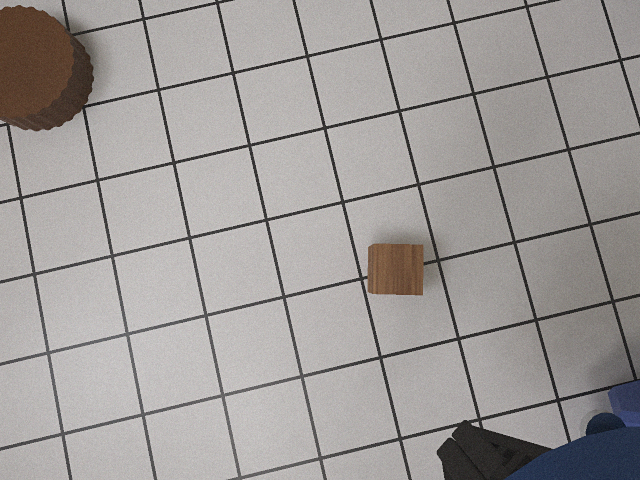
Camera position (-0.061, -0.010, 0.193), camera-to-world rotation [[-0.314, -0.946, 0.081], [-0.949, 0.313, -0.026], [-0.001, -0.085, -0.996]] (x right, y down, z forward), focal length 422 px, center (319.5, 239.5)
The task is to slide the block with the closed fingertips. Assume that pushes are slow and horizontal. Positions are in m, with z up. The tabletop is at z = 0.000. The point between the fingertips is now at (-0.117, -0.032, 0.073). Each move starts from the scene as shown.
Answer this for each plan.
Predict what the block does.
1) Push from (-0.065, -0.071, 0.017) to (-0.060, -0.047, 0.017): It slides, and turns counterclockwise by about 40° (seen from above).
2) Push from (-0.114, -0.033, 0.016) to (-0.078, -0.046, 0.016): It slides, and turns counterclockwise by about 30° (seen from above).
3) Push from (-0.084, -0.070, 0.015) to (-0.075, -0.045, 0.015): It slides, and turns clockwise by about 30° (seen from above).
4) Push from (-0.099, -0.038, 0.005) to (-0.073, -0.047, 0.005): It slides, and turns counterclockwise by about 45° (seen from above).
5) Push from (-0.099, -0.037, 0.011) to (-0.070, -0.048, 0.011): It slides, and turns counterclockwise by about 55° (seen from above).
